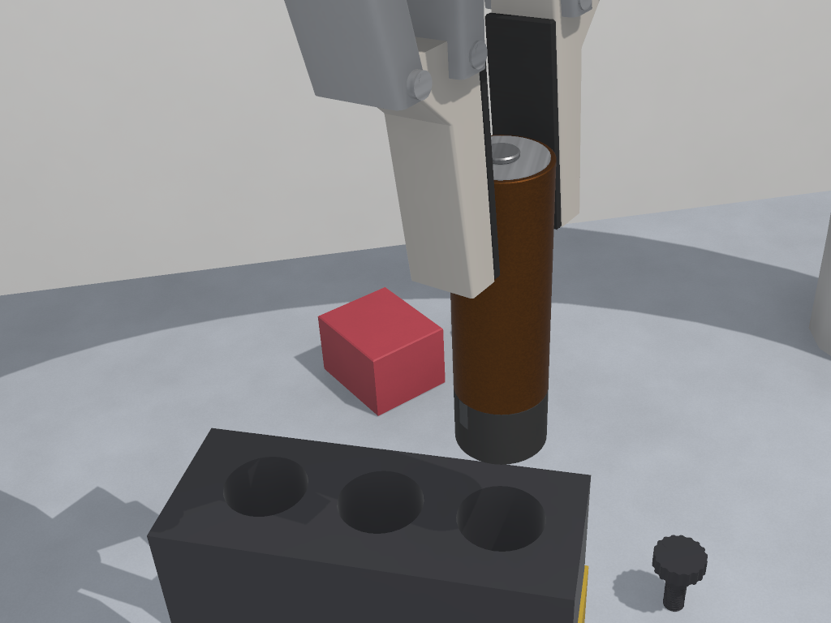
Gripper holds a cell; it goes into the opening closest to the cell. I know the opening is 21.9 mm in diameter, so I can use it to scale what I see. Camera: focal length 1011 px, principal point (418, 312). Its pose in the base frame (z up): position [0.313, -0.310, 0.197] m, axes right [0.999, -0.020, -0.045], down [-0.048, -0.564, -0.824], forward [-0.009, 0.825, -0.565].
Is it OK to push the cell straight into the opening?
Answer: Yes. It's lined up and straight, so push it straight in.
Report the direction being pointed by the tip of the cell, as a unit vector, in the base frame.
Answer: [0.00, 0.00, -1.00]
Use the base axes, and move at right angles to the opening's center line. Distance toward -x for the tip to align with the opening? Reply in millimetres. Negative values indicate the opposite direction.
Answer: 0
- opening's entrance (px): (500, 517)
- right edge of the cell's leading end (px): (546, 434)
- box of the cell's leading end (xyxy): [455, 405, 546, 465]
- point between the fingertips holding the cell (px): (499, 244)
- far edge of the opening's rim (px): (501, 486)
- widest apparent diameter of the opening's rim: 90 px
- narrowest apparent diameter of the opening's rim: 65 px
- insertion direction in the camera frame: [0.05, 0.82, 0.56]
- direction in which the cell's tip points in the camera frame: [0.05, 0.82, 0.57]
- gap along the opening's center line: 27 mm
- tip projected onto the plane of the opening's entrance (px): (500, 518)
